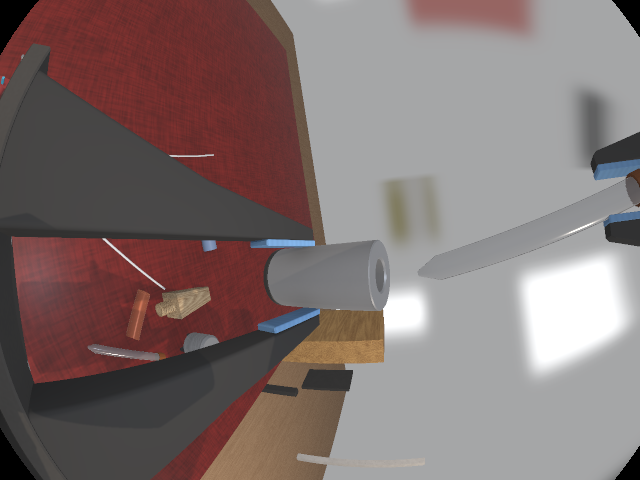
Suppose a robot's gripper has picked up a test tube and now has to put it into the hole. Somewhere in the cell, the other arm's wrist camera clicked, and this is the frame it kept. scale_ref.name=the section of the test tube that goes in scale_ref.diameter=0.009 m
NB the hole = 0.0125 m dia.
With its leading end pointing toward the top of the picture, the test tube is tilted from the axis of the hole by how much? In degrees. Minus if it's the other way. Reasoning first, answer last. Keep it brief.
Leading end at [418, 273]
50 mm back along its center line: [548, 229]
If it were straight, that would be at [545, 262]
The difference has a component of 29.8 px toward the top of the picture
At about 3.0 px/mm, that's 29.8 / 3.0 = 9.9 mm
Its tail end leans asin(9.9 / 50) = 11° that way, so its leading end points toward the bottom of the picture
Answer: -11

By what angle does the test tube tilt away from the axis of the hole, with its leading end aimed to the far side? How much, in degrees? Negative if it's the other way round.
14
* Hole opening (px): [381, 275]
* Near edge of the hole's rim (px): [376, 275]
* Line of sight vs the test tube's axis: 69°
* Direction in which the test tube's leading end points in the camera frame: [-0.70, 0.31, 0.65]
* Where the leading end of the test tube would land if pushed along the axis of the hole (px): [383, 275]
